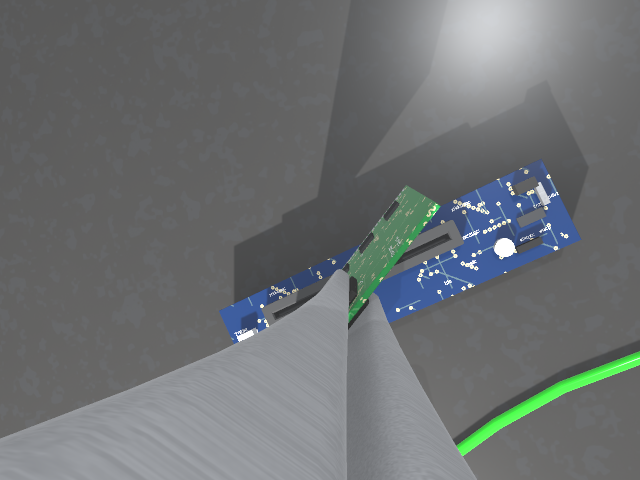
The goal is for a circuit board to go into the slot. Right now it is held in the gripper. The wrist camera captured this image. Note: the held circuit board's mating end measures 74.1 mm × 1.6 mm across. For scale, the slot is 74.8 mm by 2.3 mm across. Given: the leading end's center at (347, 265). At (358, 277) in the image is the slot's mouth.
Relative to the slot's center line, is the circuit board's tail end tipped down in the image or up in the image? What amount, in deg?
7° down
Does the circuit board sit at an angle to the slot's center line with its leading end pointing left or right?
left
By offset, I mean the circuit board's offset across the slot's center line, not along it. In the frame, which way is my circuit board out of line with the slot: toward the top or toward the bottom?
top
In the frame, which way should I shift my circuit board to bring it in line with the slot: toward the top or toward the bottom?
bottom
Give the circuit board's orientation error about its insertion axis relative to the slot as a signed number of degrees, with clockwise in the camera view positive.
-27°
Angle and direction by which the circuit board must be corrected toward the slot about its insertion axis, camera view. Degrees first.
27° clockwise
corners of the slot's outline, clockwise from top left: (275, 312), (445, 234), (448, 239), (277, 317)
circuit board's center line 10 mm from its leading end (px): (347, 271)
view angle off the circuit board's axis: 13°
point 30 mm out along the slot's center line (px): (348, 287)
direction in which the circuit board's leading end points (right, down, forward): [0.06, -0.17, 0.98]
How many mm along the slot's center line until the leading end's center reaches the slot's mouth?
Hard to tell when looking along the axis: about 0 to 9 mm. A look from the side would settle it.
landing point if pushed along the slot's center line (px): (348, 264)
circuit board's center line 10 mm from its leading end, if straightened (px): (343, 267)
